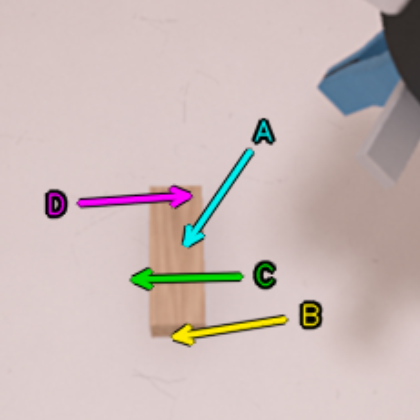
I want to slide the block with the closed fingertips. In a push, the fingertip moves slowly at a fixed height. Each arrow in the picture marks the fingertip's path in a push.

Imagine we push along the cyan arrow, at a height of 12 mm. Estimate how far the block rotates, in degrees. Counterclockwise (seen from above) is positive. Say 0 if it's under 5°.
24
